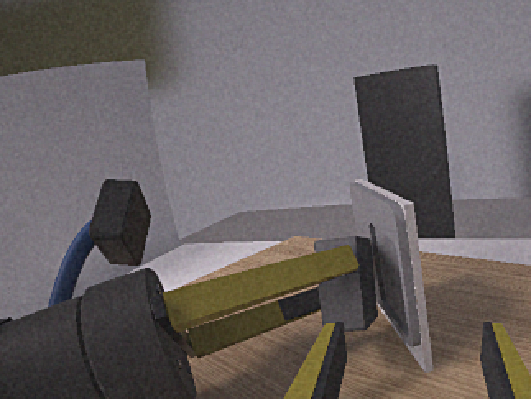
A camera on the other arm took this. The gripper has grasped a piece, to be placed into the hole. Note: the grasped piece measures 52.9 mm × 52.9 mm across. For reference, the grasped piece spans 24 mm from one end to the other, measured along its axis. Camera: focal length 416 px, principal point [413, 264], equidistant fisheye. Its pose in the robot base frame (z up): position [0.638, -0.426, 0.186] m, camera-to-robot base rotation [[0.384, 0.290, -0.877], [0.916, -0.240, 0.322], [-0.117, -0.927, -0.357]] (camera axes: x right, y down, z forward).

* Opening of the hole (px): [387, 277]
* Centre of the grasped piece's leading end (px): [368, 280]
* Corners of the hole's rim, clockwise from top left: [368, 221], [396, 244], [409, 340], [381, 301]
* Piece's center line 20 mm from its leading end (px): [336, 283]
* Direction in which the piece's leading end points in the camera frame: [0.99, -0.10, -0.05]
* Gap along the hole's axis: 12.3 mm
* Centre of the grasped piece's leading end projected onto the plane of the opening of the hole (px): [387, 275]
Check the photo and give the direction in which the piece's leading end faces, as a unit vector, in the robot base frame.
[0.40, 0.92, -0.01]
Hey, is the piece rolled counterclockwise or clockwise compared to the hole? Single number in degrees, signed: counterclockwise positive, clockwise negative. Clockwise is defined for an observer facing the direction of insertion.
19
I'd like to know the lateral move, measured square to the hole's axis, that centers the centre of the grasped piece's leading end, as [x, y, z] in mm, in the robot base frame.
[0.0, 0.0, -1.0]
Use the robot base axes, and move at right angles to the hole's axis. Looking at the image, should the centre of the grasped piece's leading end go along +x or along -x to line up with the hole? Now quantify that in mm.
Can't tell exactly from this view: probably between 9.0 mm -x and 2.0 mm +x. I'd look again from closer, or from another side.
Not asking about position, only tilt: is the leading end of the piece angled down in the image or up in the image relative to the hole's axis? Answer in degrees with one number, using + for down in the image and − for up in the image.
9
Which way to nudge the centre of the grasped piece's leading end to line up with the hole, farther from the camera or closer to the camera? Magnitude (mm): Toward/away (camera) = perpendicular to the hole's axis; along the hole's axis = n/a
Unclear from this view: somewhere between 8.0 mm closer and 12.0 mm farther. A closer look or another angle would help.
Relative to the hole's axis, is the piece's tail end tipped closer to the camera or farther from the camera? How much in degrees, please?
Farther, 20°
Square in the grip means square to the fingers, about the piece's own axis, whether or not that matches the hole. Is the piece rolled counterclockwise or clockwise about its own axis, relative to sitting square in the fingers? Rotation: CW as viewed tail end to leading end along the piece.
Clockwise
